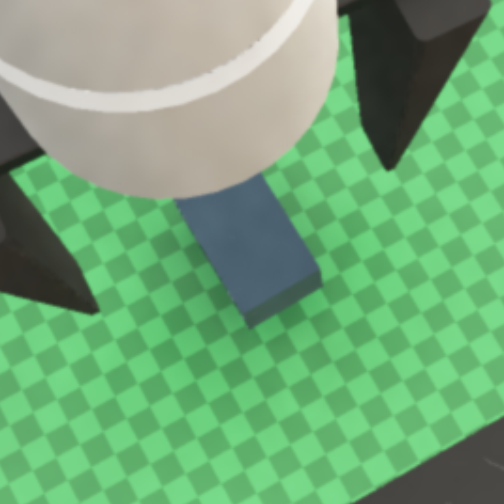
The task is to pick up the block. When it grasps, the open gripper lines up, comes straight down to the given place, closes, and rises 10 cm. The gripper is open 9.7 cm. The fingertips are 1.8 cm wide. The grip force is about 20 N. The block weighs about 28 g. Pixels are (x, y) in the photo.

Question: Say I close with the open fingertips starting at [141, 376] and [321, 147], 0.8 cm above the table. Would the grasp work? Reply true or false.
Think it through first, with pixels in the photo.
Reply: Way in: clear.
The fingers overlap it by 1.6 cm from their tips.
Width at the pads: 3.5 cm
Once gripped, the pads press on it head-on.
Weight: about 28 g
Center of mass: [248, 241], 0.2 cm horizontally from the middle of where it's gripped
The pads can hold that.
Answer: true
